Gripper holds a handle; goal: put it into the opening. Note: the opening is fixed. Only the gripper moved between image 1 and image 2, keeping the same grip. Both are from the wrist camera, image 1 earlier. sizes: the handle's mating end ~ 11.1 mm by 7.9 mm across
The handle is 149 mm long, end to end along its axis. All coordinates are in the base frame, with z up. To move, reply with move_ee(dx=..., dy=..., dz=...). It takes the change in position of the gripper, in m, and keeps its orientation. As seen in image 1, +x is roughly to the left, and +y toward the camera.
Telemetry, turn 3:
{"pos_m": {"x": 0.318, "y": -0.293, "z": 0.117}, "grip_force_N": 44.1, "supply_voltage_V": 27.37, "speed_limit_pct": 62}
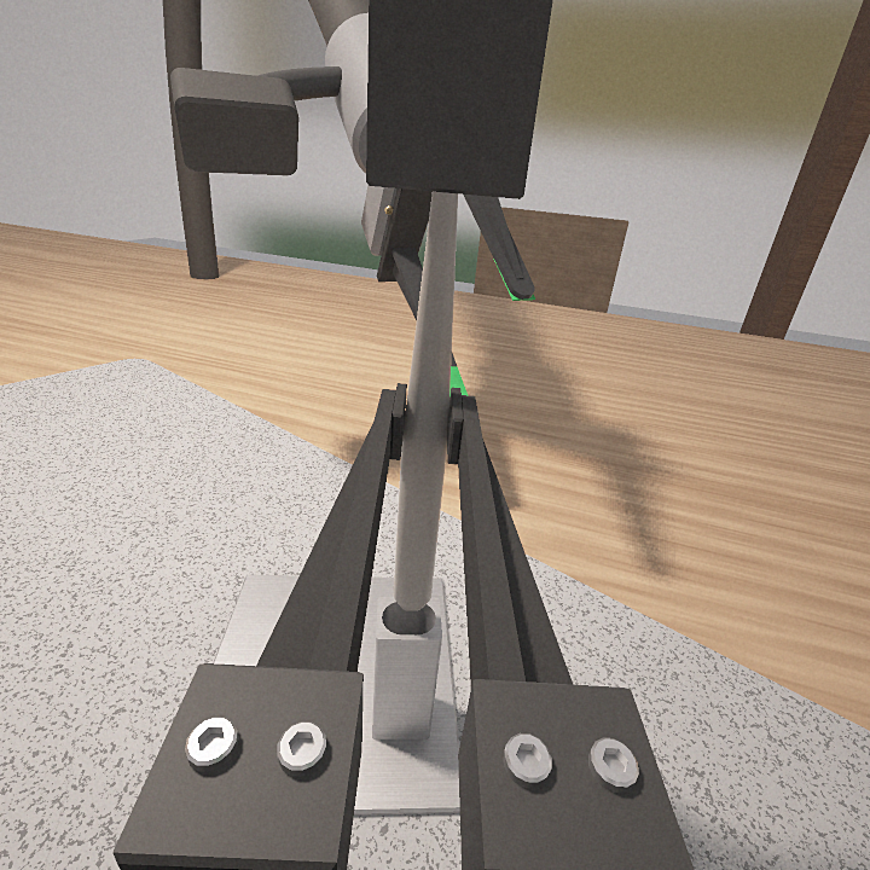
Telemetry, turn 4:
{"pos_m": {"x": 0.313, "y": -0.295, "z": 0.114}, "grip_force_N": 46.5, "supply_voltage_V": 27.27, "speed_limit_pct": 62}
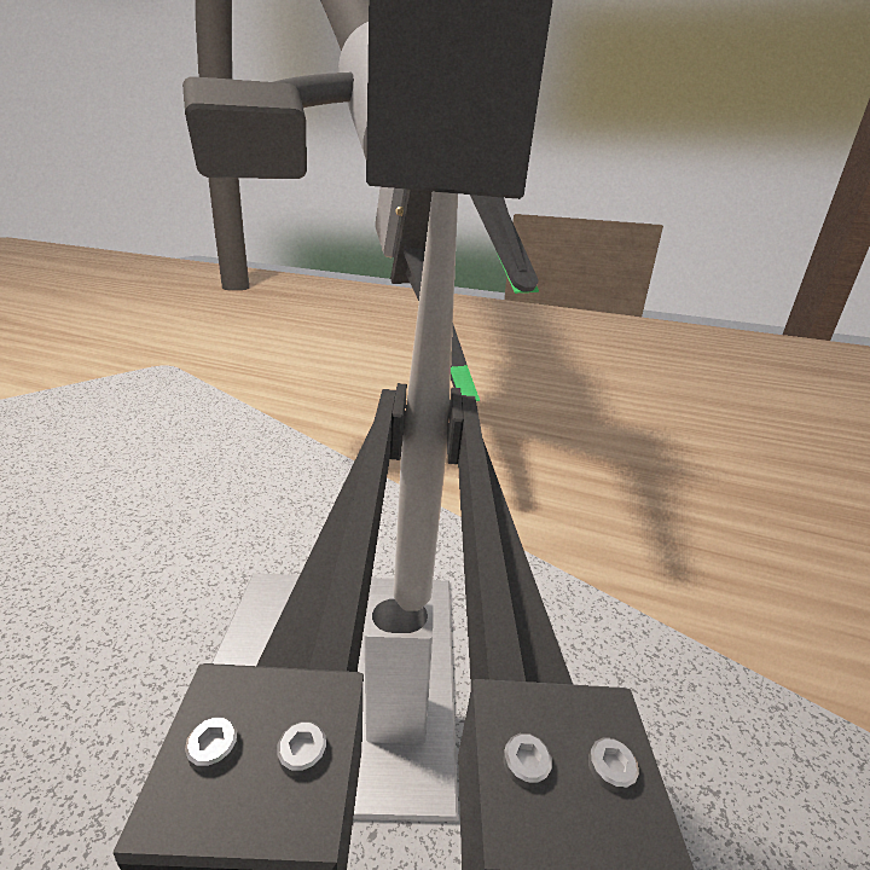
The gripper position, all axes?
{"x": 0.313, "y": -0.295, "z": 0.114}

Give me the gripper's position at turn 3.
{"x": 0.318, "y": -0.293, "z": 0.117}

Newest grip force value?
46.5 N
